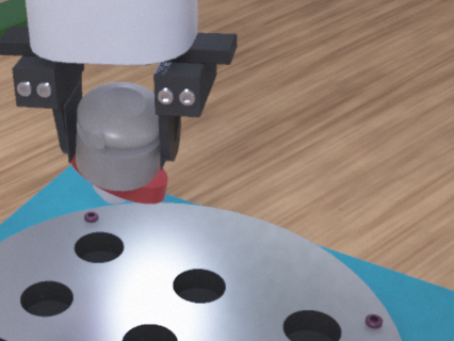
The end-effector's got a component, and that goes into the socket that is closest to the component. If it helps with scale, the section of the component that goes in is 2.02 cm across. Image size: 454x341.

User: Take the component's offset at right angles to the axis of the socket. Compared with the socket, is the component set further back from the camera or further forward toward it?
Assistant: Further back

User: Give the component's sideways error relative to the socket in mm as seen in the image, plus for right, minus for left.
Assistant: +7.9 mm

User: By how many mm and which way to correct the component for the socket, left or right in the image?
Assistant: 7.9 mm left

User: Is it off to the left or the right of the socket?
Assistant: right

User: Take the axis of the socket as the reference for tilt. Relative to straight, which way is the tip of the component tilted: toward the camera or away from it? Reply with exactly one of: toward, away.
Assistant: away

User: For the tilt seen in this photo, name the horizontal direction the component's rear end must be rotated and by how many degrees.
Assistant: Left, 4°
